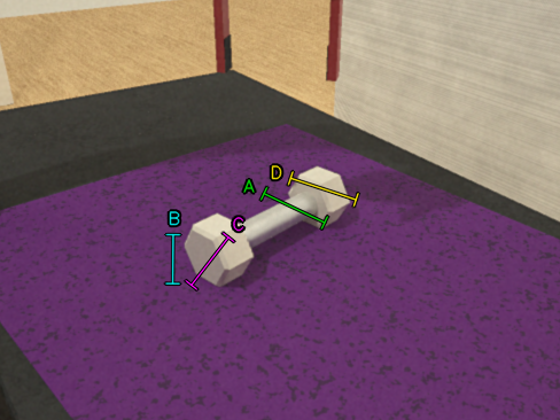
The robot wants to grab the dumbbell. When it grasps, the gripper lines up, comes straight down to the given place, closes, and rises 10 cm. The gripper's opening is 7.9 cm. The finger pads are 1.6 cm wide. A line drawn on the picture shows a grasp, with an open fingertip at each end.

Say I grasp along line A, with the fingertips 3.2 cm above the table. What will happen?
It slips out of the fingers as they lift.
